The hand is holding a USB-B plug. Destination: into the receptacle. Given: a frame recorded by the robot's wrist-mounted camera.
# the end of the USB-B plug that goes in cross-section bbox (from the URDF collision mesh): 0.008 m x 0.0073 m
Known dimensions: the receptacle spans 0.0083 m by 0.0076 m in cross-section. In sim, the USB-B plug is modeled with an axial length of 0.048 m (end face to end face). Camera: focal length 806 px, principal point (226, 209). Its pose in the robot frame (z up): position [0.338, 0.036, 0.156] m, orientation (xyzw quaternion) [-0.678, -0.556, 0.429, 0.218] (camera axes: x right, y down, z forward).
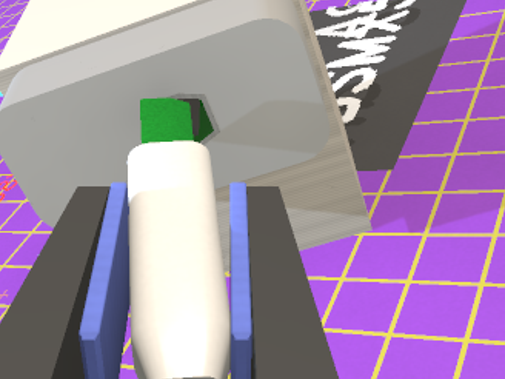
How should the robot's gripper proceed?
Swing the USB-B plug's tail end 6° left and 10° to the near side, pivoting on its tip. Twist it 20° counterclockwise, as seen from its tail end. Shift the USB-B plug 3 mm right and 2 mm to the far side. Then push it straight in.

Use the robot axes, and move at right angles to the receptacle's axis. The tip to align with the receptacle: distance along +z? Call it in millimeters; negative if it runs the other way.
-3

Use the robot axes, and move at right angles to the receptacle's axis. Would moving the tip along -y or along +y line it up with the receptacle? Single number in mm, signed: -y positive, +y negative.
-2

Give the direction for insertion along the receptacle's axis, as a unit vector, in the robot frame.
[-1.00, 0.01, 0.00]

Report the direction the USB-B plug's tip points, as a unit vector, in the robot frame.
[-0.98, -0.02, 0.20]

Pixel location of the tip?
(165, 118)

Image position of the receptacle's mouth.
(184, 122)

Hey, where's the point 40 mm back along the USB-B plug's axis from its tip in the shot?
(181, 334)

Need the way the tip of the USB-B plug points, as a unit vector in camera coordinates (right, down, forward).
[-0.10, -0.71, 0.70]

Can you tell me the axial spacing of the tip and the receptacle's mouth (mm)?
2 mm

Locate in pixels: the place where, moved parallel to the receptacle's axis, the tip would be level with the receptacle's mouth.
(166, 112)

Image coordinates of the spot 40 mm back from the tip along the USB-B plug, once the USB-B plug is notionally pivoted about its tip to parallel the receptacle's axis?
(146, 290)
